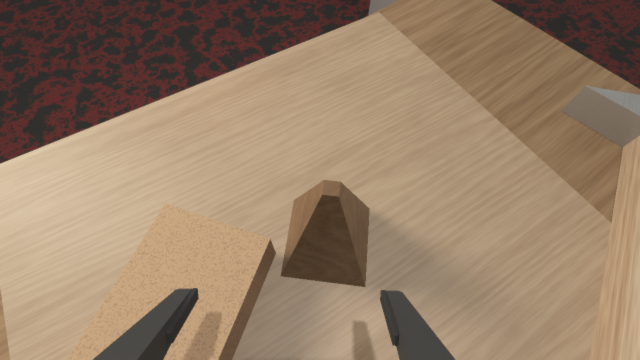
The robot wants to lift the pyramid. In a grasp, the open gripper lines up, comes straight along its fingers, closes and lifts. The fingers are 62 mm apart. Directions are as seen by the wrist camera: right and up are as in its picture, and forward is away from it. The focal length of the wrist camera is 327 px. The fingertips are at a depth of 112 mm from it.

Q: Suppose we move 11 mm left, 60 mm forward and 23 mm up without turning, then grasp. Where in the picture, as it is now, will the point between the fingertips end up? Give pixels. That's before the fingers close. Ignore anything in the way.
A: [279, 210]

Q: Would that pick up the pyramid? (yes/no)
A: no
